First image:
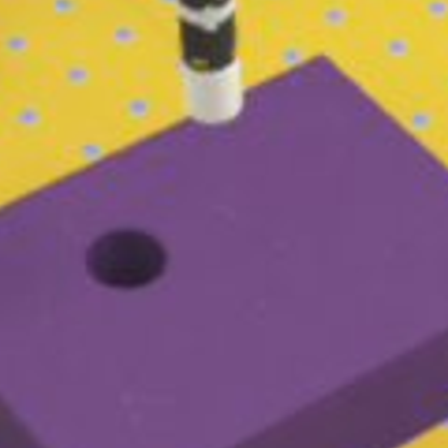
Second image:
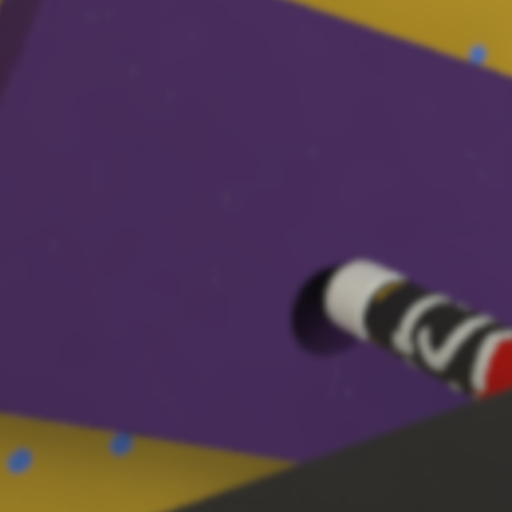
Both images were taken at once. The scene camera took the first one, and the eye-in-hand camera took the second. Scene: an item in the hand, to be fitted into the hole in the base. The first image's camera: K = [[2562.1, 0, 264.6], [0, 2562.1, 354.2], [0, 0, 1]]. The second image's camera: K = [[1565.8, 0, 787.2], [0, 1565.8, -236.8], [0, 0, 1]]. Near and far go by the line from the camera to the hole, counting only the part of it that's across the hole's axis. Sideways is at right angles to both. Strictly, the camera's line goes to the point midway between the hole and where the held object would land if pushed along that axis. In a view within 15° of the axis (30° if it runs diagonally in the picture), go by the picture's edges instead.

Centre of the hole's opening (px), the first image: (125, 256)
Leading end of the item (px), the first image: (213, 109)
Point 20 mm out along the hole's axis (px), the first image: (124, 153)
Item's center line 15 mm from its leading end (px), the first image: (207, 24)
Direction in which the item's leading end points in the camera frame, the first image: [0.04, 0.66, 0.75]
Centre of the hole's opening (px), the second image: (335, 311)
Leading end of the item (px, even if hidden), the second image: (353, 292)
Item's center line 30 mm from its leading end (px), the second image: (487, 360)
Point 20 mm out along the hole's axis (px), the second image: (400, 342)
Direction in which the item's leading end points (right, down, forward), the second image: [-0.66, 0.02, 0.75]
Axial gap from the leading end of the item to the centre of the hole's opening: 26.0 mm
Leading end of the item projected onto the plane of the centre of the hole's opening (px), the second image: (271, 256)
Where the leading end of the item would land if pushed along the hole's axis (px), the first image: (209, 244)

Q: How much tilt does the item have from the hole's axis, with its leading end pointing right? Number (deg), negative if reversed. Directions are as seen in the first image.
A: 4

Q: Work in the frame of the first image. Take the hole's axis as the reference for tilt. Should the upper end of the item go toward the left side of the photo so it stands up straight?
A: No

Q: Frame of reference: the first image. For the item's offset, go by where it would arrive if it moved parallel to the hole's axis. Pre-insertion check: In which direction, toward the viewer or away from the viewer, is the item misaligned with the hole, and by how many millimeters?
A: Away from the viewer, 2.6 mm

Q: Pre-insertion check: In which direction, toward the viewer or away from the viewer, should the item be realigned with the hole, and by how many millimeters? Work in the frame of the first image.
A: Toward the viewer, 2.6 mm

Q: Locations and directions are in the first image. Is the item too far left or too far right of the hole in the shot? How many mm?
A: Right, 11.7 mm

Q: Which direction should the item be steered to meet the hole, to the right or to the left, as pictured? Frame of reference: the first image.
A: It should be steered to the left.
